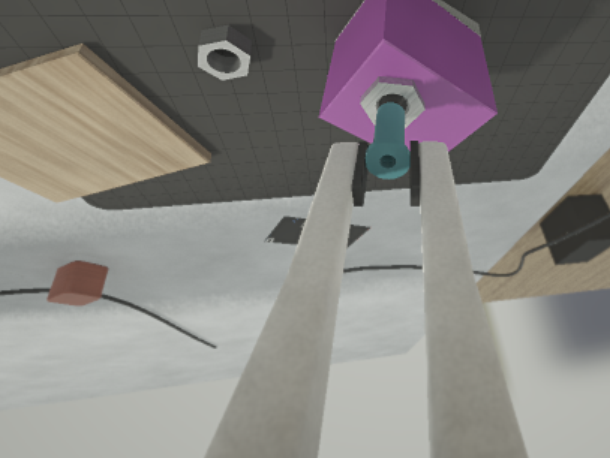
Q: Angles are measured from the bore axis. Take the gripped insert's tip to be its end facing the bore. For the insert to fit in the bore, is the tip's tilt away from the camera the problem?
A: Yes
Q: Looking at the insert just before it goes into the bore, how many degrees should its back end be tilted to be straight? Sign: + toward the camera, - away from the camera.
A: -12°
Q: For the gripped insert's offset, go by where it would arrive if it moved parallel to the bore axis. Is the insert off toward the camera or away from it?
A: away
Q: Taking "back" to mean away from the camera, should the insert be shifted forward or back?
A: forward
